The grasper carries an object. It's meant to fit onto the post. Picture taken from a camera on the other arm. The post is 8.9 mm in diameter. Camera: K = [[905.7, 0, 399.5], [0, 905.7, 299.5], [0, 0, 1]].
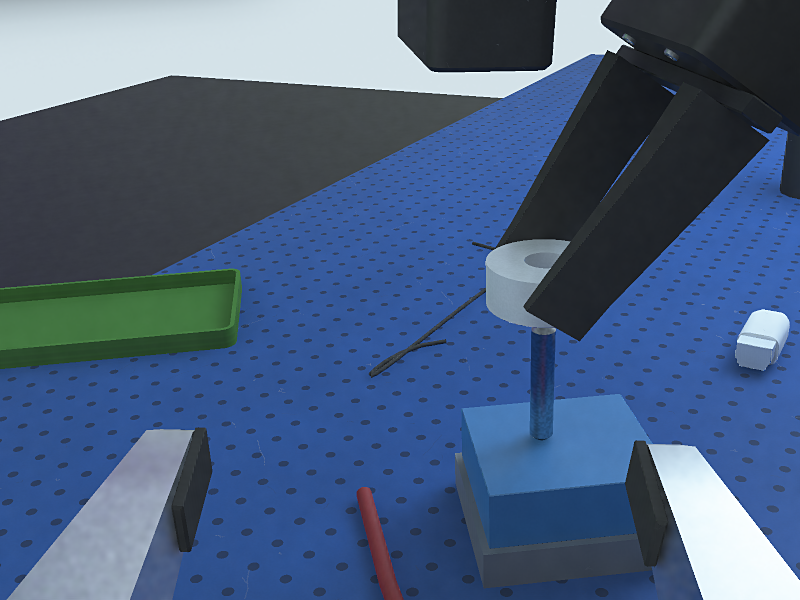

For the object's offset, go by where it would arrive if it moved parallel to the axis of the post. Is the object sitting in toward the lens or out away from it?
in
